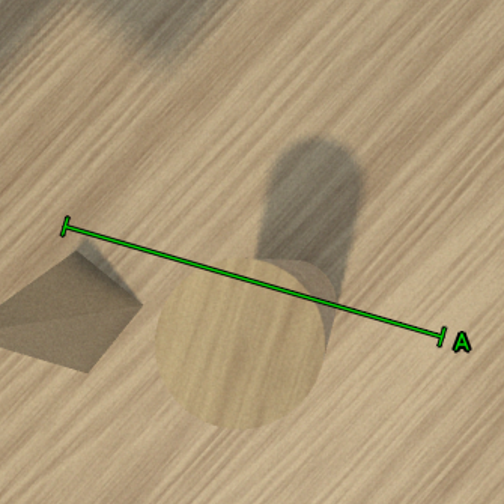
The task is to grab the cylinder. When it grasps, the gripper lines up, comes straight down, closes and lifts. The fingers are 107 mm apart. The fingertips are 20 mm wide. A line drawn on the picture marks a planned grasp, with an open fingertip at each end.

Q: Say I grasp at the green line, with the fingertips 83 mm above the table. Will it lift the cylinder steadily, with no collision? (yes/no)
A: yes
